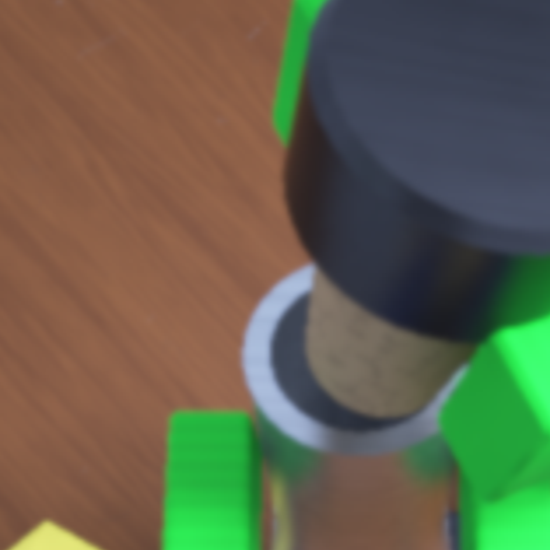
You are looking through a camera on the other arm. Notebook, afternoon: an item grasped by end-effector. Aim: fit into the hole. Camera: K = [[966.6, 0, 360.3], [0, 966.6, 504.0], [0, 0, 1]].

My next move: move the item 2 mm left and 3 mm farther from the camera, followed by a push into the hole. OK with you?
Not yet. Tilt the item's tail end 12 deg left and 2 deg farther from the camera, pivoting on its leading end. Then make that move, and slide it straight in.
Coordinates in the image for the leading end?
(379, 350)
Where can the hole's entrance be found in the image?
(360, 350)
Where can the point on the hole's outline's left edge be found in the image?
(269, 349)
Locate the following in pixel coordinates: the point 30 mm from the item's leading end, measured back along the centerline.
(485, 116)
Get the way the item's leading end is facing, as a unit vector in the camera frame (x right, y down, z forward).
[-0.21, 0.35, 0.91]
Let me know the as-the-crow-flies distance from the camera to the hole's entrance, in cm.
9.6 cm
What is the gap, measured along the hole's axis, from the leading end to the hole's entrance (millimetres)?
5 mm
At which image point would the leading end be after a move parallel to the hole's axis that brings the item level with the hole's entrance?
(378, 378)
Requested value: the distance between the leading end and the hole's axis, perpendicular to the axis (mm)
4 mm
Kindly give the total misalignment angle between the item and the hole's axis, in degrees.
12 deg
